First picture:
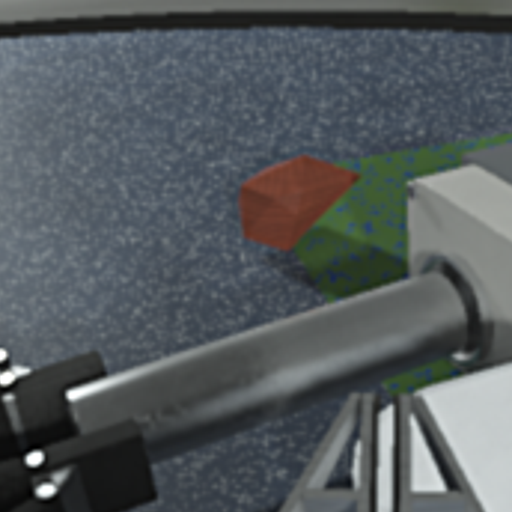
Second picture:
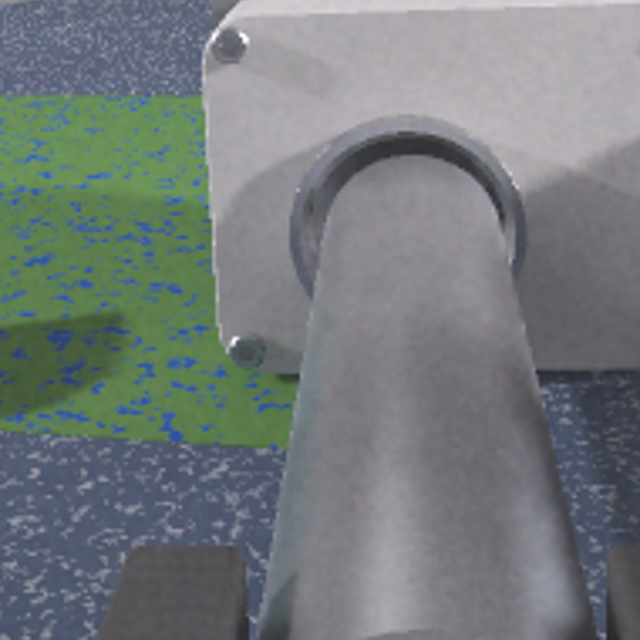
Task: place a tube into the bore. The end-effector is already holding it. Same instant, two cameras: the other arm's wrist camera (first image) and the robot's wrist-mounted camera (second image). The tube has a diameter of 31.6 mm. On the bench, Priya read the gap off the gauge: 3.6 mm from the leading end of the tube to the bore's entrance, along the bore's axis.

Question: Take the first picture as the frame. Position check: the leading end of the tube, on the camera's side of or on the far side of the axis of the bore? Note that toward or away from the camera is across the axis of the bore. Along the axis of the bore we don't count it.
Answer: Camera's side
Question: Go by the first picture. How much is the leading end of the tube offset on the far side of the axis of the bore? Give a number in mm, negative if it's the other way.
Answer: -1.0
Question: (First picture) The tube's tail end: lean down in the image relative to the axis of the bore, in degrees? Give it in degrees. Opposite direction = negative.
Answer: 0.0
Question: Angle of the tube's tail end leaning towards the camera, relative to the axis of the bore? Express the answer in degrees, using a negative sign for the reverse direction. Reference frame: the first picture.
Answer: 0.0
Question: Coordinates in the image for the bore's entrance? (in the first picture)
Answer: (450, 310)
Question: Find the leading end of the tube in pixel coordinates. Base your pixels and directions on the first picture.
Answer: (443, 313)
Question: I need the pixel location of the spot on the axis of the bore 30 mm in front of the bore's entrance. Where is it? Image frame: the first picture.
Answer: (380, 334)
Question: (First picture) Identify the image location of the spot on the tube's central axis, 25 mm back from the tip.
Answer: (384, 333)
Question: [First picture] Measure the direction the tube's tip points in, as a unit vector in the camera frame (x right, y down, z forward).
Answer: [0.86, -0.30, 0.41]
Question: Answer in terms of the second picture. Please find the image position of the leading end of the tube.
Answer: (412, 240)
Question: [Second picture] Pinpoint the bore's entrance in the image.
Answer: (407, 236)
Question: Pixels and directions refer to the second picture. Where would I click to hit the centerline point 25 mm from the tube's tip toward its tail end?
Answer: (414, 291)
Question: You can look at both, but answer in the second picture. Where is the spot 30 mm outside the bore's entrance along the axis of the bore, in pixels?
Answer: (408, 297)
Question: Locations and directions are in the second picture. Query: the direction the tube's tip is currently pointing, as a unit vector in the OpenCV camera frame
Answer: [0.07, -0.20, 0.98]
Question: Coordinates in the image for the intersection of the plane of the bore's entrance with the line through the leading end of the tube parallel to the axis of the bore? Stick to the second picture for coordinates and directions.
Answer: (412, 233)
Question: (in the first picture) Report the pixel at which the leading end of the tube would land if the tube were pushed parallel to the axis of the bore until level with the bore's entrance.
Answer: (451, 310)
